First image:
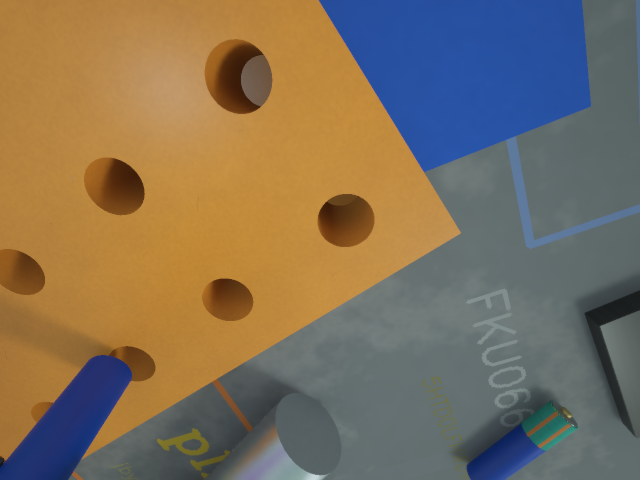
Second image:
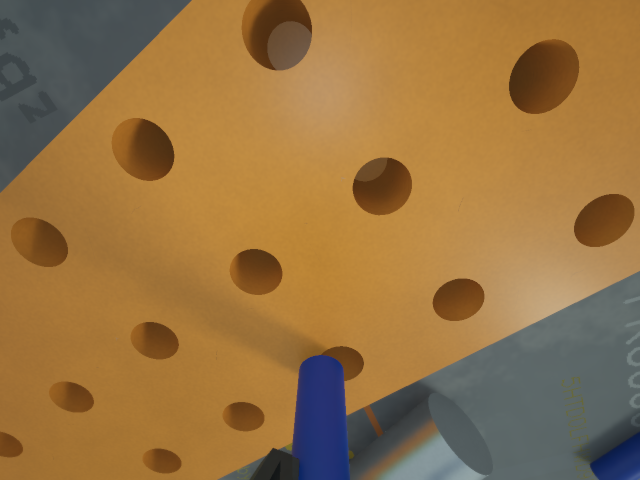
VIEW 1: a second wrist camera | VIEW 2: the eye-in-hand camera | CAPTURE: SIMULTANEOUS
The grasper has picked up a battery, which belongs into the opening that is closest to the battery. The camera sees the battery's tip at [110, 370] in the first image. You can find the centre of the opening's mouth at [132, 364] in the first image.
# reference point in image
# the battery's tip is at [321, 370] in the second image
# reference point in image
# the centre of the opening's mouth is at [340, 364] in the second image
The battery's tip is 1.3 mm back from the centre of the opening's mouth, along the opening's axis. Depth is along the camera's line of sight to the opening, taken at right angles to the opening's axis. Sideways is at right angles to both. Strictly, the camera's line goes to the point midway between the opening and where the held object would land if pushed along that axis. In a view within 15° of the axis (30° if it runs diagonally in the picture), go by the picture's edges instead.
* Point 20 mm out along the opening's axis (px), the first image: [75, 445]
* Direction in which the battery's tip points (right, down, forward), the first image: [0.02, -0.45, 0.90]
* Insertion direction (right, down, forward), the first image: [0.01, -0.41, 0.91]
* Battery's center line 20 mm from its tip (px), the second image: [320, 457]
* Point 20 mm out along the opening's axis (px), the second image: [345, 445]
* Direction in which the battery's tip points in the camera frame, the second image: [0.02, -0.45, 0.90]
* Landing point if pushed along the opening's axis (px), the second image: [321, 366]
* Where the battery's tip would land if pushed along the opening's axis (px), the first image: [113, 366]

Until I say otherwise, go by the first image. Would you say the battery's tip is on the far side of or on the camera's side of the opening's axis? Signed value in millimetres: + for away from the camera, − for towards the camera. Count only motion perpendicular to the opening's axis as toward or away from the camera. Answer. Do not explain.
3

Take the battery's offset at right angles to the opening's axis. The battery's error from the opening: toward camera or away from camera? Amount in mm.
Away from camera, 3 mm.

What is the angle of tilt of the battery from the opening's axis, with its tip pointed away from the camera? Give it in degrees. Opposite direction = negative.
-2

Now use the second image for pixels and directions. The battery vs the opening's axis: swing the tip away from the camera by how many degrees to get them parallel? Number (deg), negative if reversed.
2

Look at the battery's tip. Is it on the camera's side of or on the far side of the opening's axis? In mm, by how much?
Far side, 1 mm
